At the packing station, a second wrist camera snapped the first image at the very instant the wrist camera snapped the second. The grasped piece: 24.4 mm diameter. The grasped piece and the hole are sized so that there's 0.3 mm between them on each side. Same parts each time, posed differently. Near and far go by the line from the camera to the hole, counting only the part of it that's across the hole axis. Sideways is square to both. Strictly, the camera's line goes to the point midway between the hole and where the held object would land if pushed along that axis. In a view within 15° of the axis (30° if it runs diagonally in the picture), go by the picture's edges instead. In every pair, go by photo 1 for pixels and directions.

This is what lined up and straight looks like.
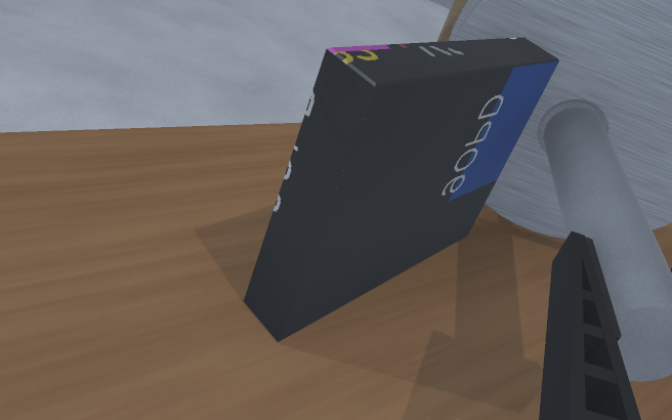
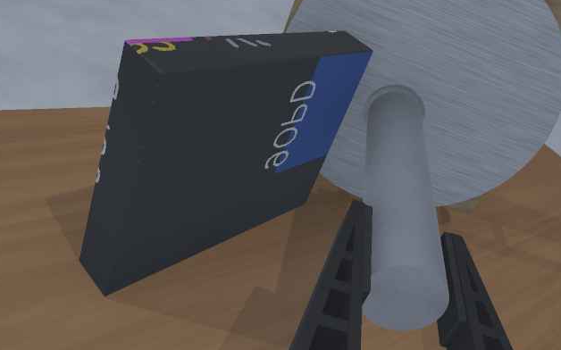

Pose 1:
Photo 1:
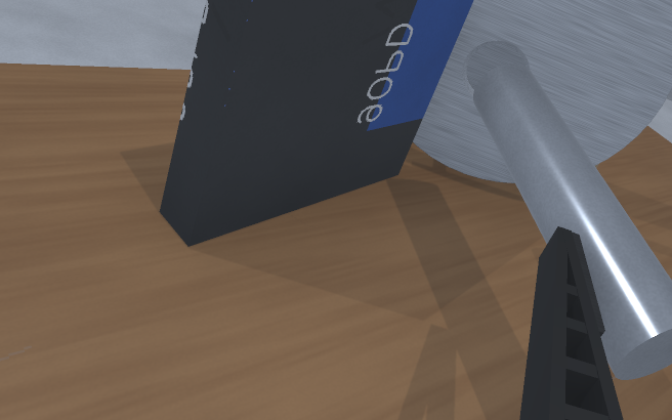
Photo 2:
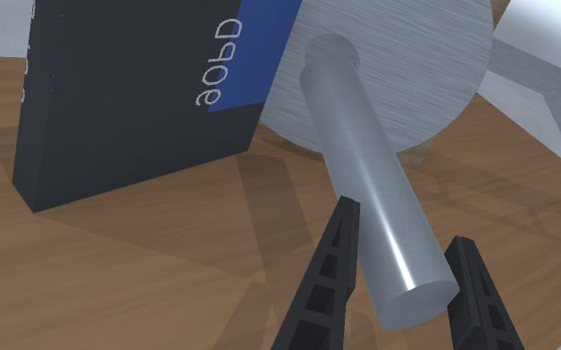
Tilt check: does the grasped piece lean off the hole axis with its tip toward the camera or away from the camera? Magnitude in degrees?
Toward, 19°

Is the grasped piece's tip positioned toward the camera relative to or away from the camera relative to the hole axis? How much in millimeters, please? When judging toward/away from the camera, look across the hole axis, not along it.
Toward, 5 mm
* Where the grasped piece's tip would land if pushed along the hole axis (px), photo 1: (500, 61)

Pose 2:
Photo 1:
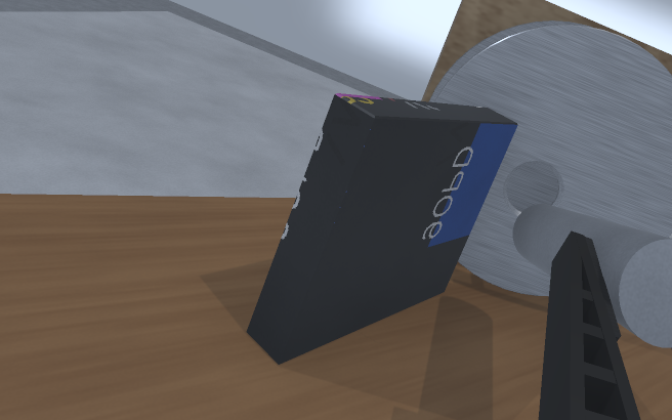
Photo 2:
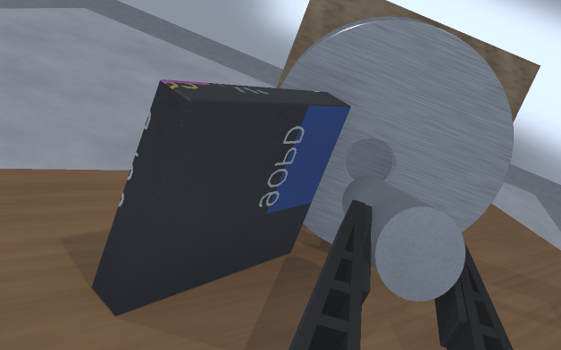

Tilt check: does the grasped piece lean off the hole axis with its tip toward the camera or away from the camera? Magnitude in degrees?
Away, 14°

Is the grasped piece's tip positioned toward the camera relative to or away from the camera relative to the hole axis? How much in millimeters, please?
Away, 5 mm
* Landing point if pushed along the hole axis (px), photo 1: (528, 203)

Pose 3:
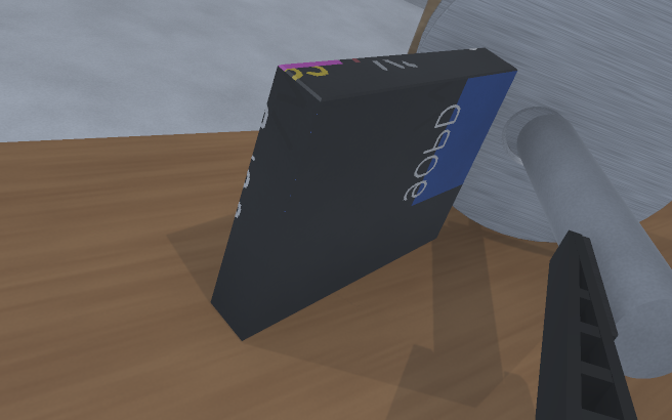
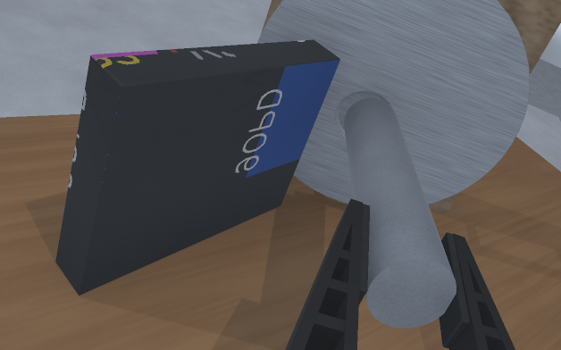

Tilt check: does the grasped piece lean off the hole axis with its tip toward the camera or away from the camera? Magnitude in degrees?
Away, 1°

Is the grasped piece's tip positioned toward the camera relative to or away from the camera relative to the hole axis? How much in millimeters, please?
Toward, 3 mm
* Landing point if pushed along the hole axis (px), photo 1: (543, 130)

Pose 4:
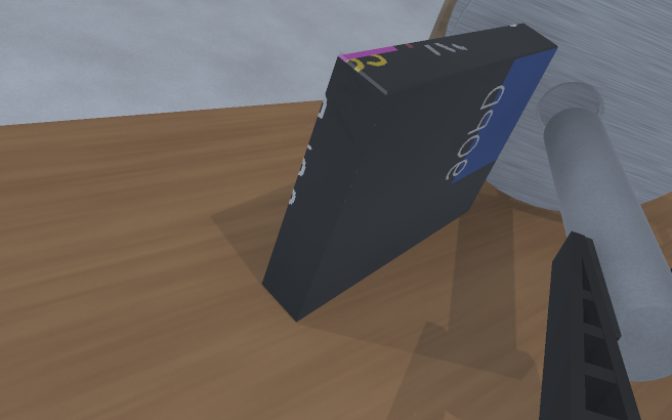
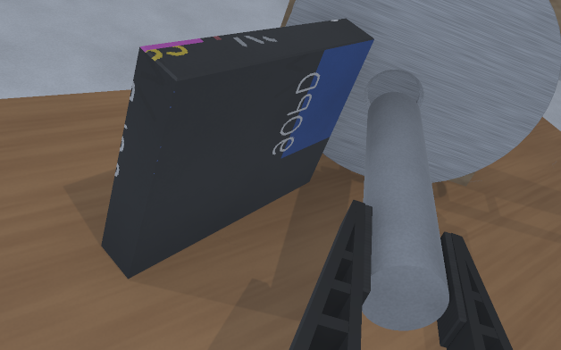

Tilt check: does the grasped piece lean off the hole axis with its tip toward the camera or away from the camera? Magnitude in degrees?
Away, 5°

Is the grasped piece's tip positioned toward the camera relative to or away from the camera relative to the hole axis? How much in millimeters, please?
Away, 2 mm
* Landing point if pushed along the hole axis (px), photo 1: (568, 117)

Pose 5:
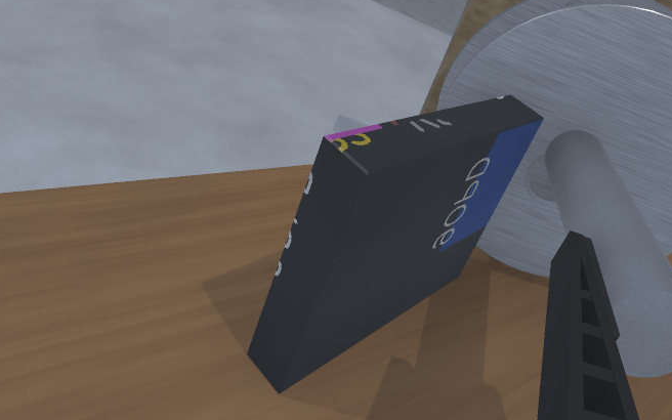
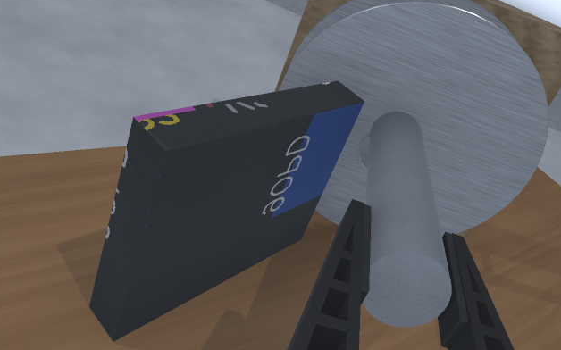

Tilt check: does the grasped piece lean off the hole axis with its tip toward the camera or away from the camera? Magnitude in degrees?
Away, 7°

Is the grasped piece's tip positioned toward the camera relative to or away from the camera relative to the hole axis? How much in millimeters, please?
Toward, 12 mm
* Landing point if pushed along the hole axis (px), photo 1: (572, 151)
